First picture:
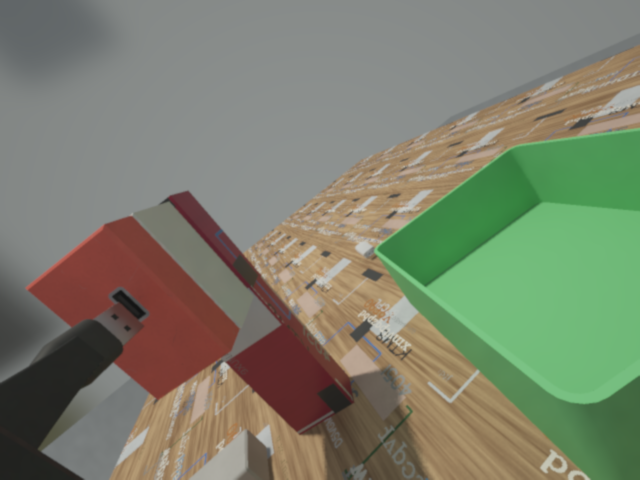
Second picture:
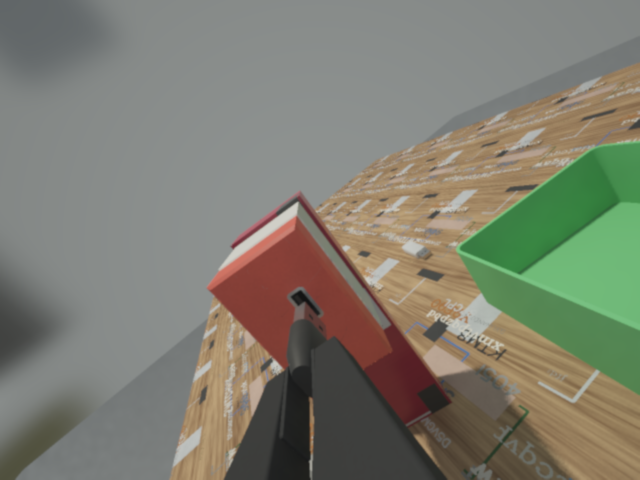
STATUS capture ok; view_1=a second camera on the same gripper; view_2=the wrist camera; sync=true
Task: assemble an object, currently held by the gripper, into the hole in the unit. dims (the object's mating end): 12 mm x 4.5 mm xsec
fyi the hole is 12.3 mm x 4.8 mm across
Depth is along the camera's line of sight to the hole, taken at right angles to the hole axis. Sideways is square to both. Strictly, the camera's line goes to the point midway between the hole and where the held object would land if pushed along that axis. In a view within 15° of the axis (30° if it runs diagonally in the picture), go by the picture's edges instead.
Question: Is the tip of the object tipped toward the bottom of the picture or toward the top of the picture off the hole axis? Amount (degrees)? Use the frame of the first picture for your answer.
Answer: 3° down
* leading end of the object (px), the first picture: (127, 317)
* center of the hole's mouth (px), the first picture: (129, 305)
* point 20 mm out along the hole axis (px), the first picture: (86, 340)
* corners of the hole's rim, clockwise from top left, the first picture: (111, 296), (120, 289), (146, 313), (137, 320)
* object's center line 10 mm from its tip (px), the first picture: (106, 334)
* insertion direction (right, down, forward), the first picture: [-0.05, -0.28, 0.96]
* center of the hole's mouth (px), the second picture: (305, 305)
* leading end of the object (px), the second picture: (310, 317)
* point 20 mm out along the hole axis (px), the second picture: (305, 340)
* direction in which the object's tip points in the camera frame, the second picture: [-0.03, -0.25, 0.97]
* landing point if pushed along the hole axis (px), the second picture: (310, 310)
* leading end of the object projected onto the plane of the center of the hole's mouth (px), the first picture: (135, 310)
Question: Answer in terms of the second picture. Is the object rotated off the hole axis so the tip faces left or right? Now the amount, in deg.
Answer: 1° right
